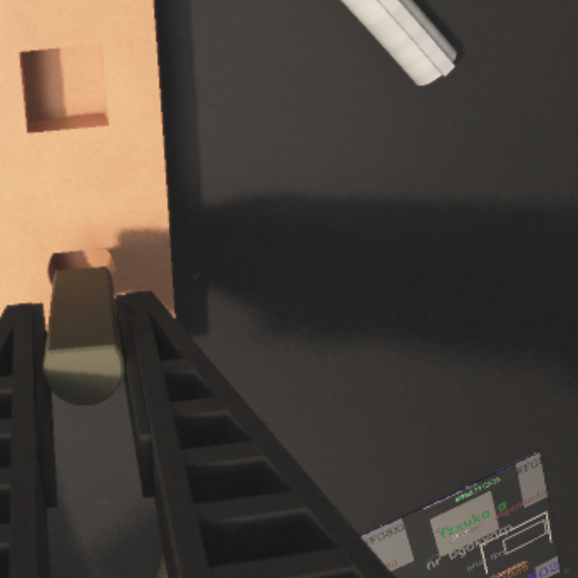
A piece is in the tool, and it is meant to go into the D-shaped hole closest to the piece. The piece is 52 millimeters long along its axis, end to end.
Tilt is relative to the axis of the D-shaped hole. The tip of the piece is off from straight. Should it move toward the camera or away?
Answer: toward

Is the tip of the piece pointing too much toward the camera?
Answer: No

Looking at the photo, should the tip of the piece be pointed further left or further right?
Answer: It should be pointed further left.

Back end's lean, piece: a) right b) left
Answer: b

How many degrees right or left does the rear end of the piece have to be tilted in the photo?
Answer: 2° right.
